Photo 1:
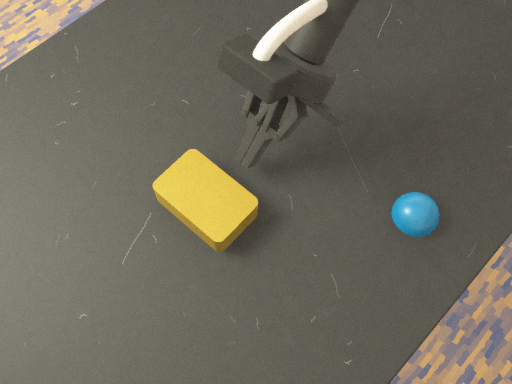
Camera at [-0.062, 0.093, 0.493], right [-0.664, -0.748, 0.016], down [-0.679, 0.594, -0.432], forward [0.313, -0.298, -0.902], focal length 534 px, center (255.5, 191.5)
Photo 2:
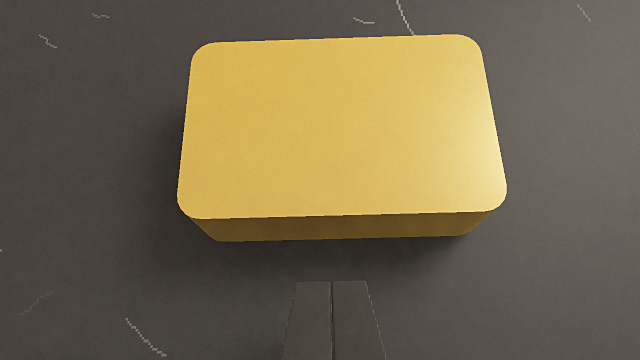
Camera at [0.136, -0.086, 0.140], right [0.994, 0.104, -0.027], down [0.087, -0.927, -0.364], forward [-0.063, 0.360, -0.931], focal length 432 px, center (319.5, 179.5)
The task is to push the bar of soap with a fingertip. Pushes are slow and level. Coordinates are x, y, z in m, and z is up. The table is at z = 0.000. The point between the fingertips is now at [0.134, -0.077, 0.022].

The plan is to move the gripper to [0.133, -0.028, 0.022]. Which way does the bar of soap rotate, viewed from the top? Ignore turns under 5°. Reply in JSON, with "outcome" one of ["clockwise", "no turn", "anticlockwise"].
{"outcome": "no turn"}
